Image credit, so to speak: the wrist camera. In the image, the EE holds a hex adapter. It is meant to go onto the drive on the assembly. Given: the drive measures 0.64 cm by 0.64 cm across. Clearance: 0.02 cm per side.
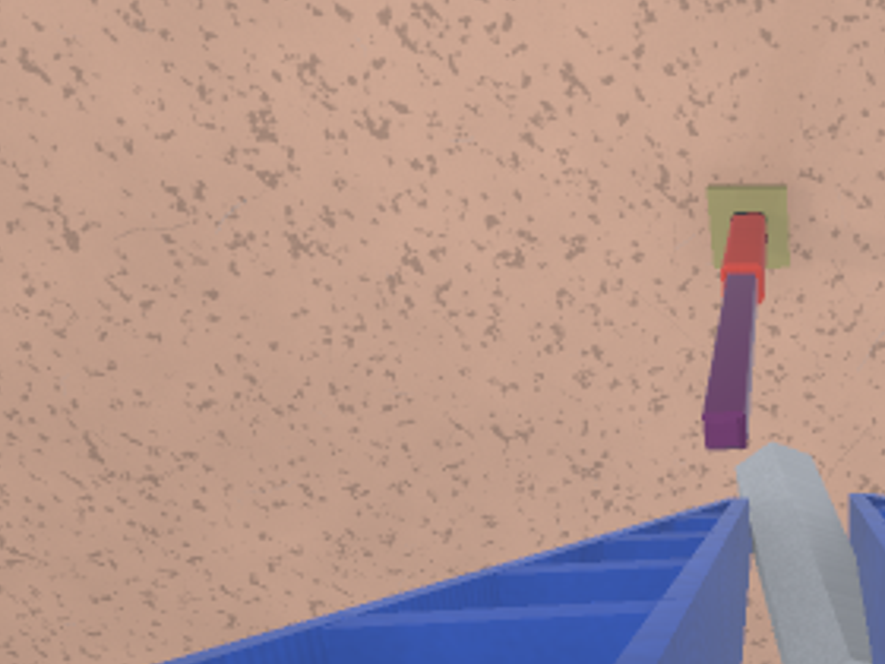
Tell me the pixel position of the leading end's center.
(775, 478)
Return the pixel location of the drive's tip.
(724, 434)
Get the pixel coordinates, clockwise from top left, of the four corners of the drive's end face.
(705, 419), (741, 418), (743, 449), (708, 450)
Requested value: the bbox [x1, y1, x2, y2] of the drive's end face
[705, 418, 743, 450]
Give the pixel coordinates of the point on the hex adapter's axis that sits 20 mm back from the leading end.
(800, 552)
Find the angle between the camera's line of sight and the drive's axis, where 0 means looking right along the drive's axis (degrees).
28
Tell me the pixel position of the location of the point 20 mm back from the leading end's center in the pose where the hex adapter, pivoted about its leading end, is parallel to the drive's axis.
(774, 555)
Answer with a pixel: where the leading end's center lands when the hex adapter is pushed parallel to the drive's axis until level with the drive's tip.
(775, 475)
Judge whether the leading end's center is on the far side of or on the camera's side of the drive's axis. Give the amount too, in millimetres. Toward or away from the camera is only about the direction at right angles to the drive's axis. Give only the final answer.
6.4 mm to the far side
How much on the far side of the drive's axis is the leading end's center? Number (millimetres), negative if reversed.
6.4
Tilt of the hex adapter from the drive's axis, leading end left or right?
Left
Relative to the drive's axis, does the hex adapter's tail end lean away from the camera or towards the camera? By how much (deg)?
1 degree towards
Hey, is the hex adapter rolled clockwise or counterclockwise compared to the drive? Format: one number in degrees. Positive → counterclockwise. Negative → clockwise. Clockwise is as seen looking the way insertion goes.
-28
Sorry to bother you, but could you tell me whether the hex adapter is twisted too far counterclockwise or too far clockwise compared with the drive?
Clockwise
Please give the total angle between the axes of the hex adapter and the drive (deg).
10
